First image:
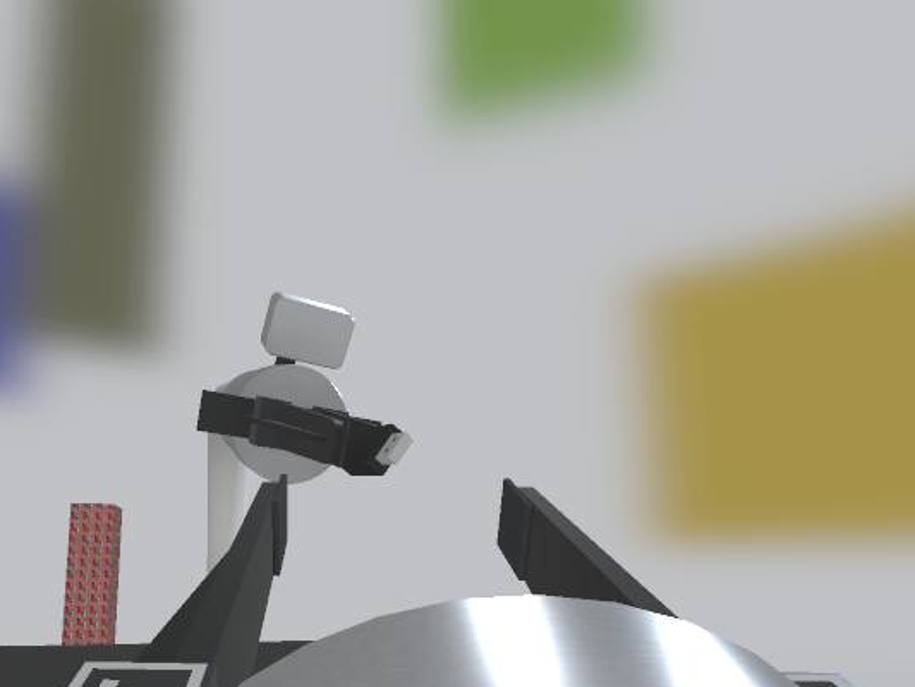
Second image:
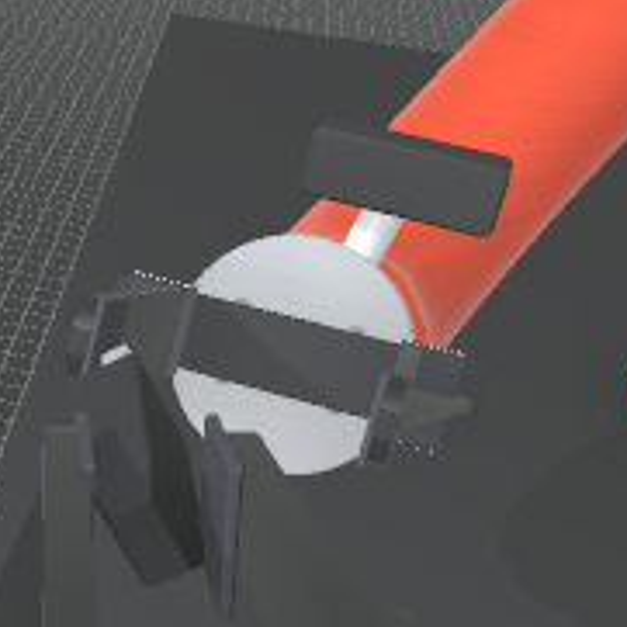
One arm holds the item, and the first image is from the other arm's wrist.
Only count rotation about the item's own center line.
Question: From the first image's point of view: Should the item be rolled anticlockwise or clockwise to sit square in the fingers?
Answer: Anticlockwise
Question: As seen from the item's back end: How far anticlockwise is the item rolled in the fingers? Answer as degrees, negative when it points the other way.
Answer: 30
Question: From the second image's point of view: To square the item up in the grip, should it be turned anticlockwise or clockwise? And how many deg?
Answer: 30° clockwise
